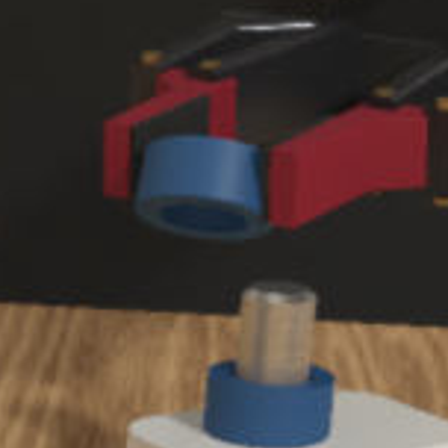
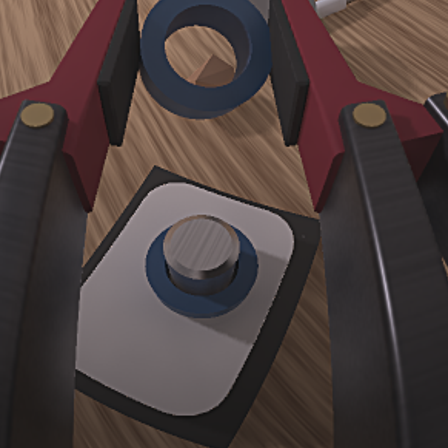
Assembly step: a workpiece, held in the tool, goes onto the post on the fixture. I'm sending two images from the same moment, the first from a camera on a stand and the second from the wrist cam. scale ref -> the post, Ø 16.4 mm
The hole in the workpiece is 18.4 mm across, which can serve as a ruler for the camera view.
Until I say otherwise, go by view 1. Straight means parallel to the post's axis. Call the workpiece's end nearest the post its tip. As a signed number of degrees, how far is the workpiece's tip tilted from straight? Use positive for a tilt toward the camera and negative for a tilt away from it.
+29°

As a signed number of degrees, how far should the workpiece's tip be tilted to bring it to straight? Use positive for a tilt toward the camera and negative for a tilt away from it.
-29°

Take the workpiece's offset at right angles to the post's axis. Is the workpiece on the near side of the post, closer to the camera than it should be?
Yes
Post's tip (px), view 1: (280, 287)
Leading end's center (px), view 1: (203, 218)
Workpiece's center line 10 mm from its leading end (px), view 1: (211, 173)
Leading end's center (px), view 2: (198, 61)
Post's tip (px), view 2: (201, 244)
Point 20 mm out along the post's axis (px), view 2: (200, 213)
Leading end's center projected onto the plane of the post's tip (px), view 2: (199, 112)
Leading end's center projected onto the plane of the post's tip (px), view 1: (194, 318)
